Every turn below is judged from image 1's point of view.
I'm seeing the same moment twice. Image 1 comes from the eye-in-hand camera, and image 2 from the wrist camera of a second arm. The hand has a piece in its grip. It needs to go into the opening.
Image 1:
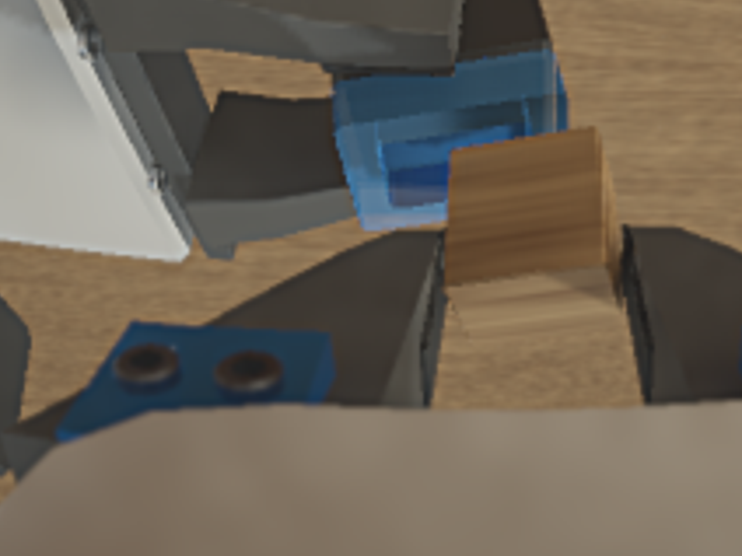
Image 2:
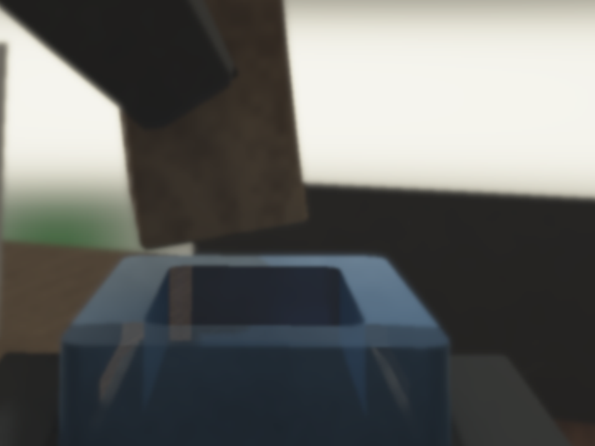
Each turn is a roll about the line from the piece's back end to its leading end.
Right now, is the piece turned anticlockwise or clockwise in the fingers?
anticlockwise
